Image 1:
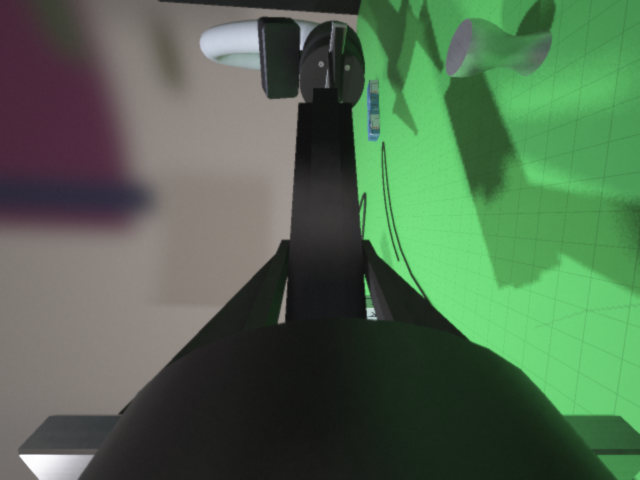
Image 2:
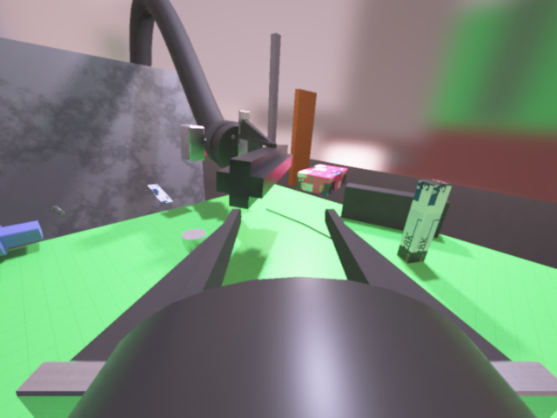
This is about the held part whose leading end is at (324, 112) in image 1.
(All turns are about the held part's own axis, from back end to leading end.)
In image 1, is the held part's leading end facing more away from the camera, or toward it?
Away
